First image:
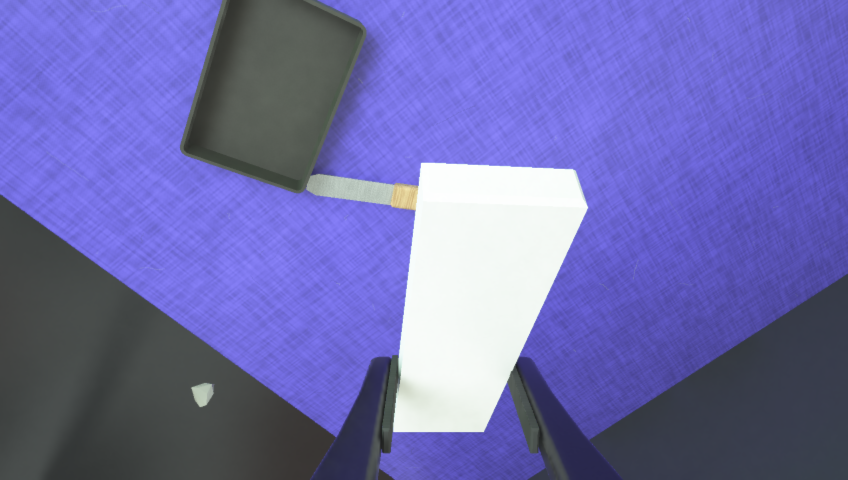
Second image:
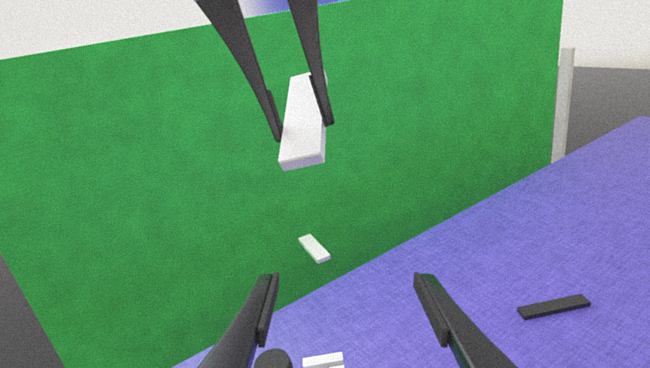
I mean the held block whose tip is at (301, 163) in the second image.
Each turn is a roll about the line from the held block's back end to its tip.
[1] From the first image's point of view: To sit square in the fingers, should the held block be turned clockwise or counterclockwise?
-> Clockwise
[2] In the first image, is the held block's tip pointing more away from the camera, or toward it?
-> Away
